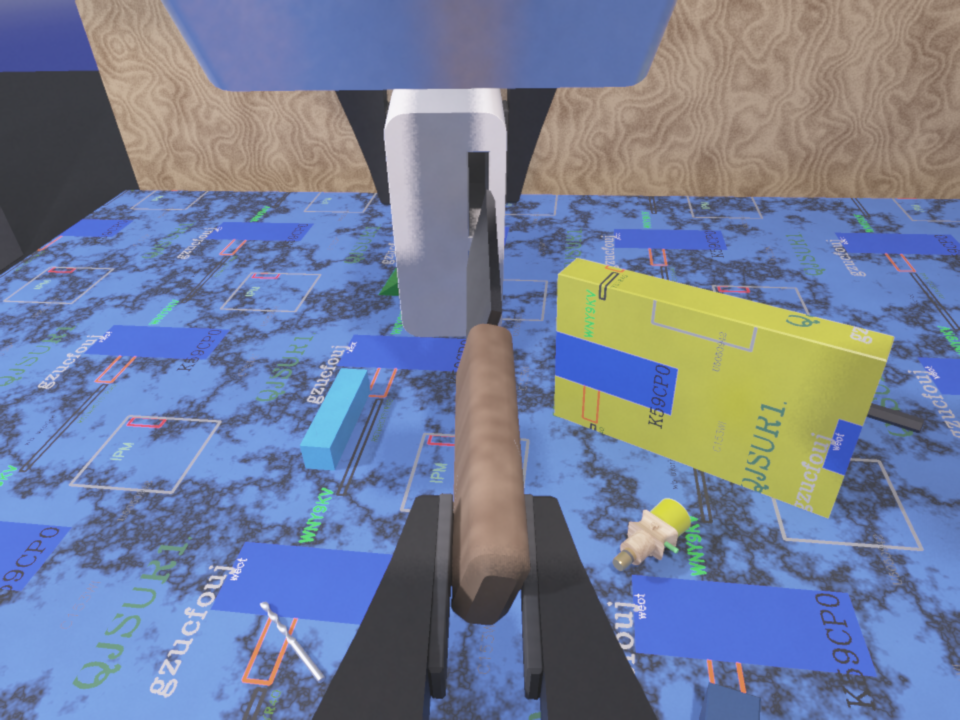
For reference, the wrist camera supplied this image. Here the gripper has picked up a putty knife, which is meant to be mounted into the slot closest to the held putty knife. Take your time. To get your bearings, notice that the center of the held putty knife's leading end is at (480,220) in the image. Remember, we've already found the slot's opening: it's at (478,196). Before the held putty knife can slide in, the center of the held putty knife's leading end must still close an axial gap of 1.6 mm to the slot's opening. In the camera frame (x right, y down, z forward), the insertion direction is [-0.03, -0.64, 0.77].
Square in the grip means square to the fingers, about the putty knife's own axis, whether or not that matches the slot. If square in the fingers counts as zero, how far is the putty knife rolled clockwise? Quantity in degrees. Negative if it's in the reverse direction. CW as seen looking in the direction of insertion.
14

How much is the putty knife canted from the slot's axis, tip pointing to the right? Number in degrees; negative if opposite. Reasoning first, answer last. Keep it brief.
Tip at (480,220)
50 mm back along its center line: (483,337)
If it were straight, that would be at (486,337)
The difference has a component of 3.3 px to the left
At about 4.84 px/mm, that's 3.3 / 4.84 = 0.7 mm
Its rear end leans asin(0.7 / 50) = 1° that way, so its tip points to the right
Answer: 1

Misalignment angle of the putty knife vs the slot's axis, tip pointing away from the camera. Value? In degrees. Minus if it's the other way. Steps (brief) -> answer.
If it were straight, the putty knife would be seen about 28° from end-on
It's seen about 28° from end-on
Its rear end leans 28 - 28 = 0°
Answer: 0

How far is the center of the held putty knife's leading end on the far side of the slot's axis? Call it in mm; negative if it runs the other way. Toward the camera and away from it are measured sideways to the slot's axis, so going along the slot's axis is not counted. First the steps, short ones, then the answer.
Tip at (480,220), slot at (478,196)
Gap along the axis ≈ 1.6 mm
Pushed straight in, it lands at (479,217)
Its miss has a component of 21.1 px further from the camera
Scale that way ≈ 3.48 px/mm
Offset = 21.1 / 3.48 = 6.1 mm
Answer: 6.1

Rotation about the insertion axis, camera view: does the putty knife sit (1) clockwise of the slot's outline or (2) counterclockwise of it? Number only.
1

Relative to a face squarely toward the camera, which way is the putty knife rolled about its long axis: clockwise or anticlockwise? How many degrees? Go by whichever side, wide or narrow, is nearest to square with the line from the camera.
16° clockwise
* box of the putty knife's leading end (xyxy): [469, 189, 490, 249]
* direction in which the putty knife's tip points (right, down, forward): [-0.01, -0.64, 0.77]
